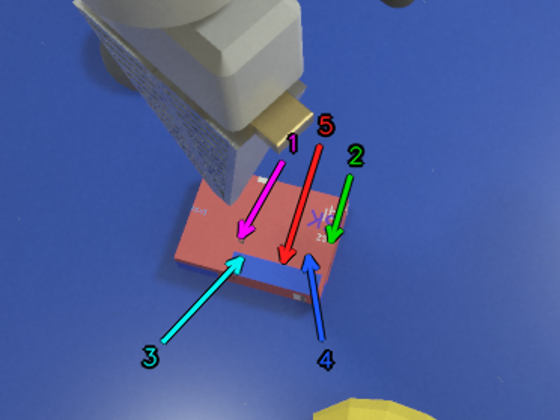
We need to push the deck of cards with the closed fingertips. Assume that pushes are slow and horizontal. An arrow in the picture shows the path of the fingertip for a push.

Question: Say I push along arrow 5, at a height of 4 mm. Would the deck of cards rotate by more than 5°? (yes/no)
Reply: yes
